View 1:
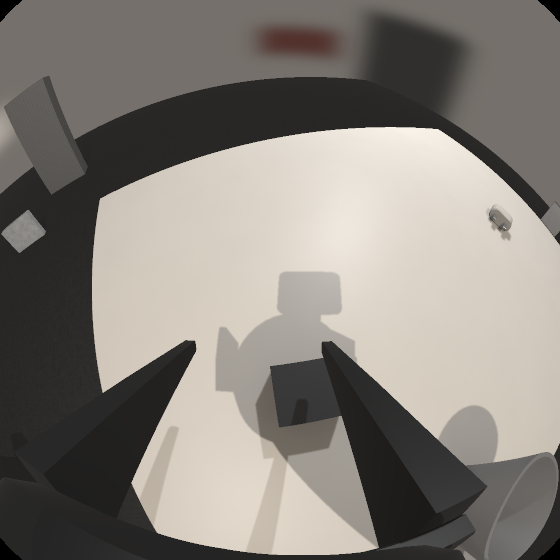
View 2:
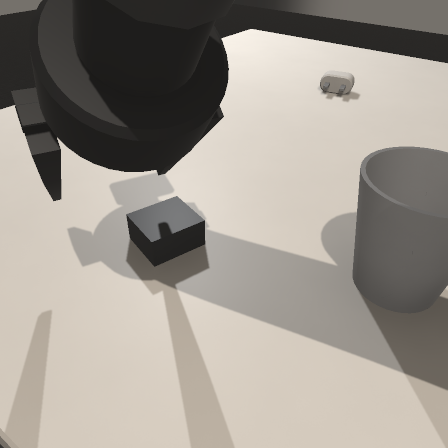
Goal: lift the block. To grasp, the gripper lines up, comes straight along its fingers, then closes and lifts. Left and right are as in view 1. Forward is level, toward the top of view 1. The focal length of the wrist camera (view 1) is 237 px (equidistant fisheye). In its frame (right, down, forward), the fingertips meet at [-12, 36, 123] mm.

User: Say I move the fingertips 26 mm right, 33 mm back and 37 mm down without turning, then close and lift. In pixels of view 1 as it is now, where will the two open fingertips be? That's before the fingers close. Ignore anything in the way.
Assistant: [247, 409] and [351, 404]

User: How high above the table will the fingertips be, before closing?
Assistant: 11 mm

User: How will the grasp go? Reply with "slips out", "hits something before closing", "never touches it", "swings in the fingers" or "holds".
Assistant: holds

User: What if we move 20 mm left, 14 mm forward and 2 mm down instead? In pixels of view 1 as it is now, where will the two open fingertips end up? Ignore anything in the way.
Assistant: [170, 320] and [285, 323]

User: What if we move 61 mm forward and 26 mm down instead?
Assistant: [218, 276] and [309, 276]
